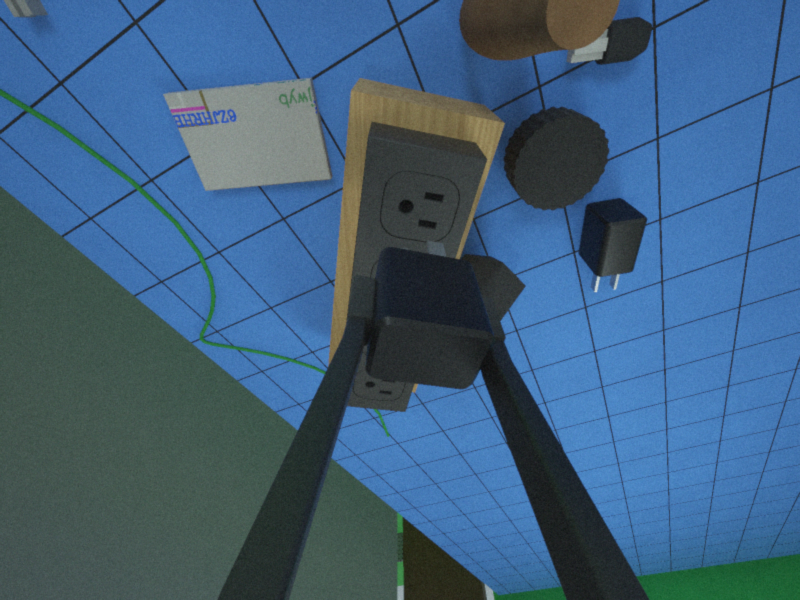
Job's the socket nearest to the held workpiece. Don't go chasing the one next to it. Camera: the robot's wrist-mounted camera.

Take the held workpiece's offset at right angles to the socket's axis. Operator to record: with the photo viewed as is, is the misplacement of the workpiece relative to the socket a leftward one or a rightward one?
Leftward
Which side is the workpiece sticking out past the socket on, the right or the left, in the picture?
left
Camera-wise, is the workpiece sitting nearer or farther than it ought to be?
farther
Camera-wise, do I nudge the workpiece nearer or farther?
nearer
